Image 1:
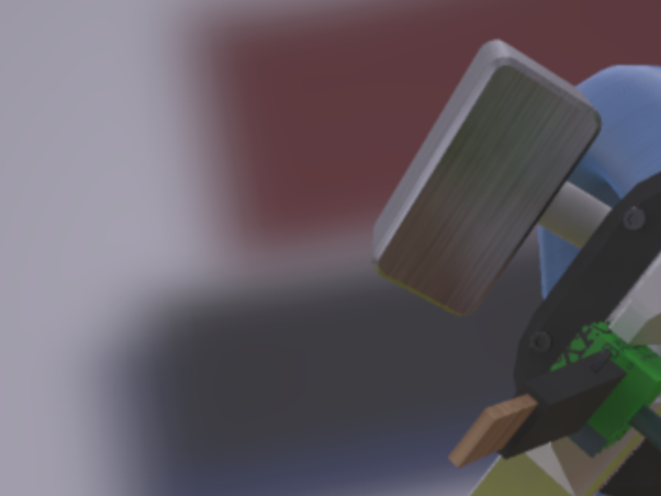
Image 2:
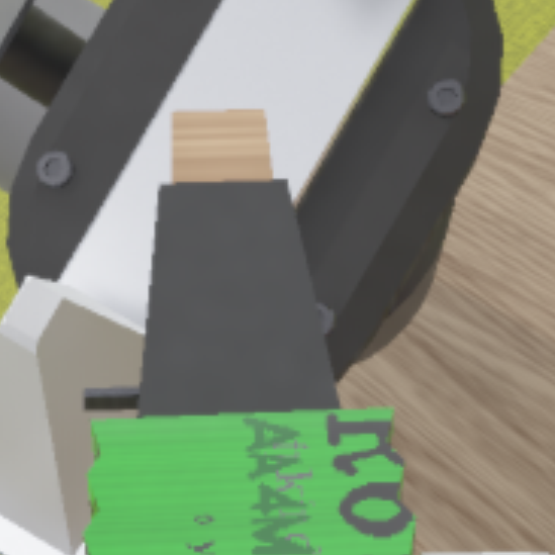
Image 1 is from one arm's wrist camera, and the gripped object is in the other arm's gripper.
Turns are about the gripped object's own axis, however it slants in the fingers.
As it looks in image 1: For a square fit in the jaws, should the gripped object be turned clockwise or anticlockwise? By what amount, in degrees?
0°
